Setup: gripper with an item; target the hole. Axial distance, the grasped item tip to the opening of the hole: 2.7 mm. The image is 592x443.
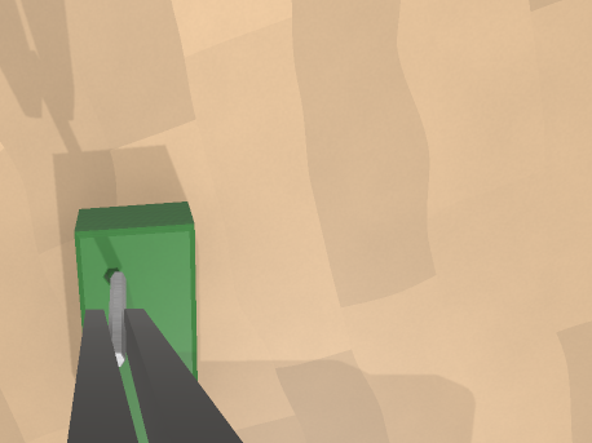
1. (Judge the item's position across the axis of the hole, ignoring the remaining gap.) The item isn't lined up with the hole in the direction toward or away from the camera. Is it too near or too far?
Too near
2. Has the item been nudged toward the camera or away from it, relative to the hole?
Toward it
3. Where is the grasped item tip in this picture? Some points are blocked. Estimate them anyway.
[118, 277]
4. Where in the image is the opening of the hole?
[113, 276]
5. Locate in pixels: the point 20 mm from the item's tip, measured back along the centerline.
[117, 307]
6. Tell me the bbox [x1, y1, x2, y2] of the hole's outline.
[104, 268, 121, 284]
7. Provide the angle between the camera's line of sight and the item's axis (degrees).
19
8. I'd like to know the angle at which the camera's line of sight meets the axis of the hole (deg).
19
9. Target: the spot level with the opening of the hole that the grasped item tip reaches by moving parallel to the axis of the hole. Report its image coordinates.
[118, 274]
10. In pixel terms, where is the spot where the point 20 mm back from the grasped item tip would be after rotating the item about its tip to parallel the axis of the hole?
[117, 307]
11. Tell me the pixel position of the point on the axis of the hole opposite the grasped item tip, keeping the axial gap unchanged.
[113, 280]
